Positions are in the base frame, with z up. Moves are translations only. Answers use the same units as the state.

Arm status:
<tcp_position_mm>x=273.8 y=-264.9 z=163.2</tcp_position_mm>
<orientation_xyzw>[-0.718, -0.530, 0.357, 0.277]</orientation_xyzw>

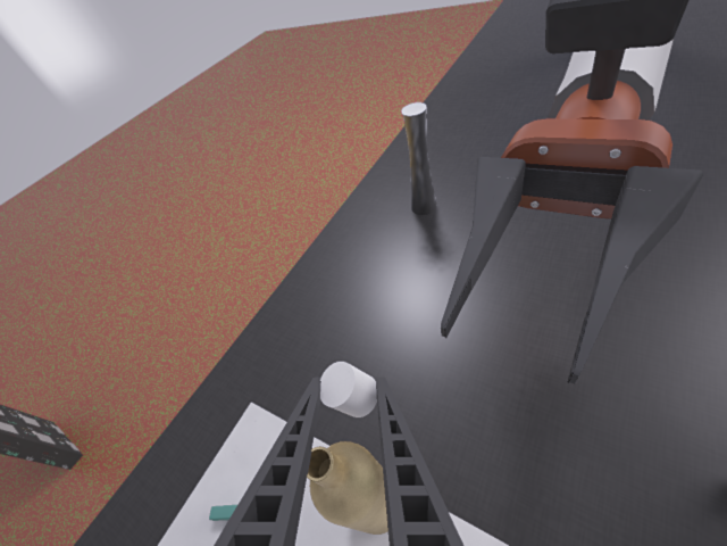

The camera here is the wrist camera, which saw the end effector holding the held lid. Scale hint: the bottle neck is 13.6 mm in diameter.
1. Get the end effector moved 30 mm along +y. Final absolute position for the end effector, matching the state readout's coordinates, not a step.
x=273.8 y=-234.9 z=163.2
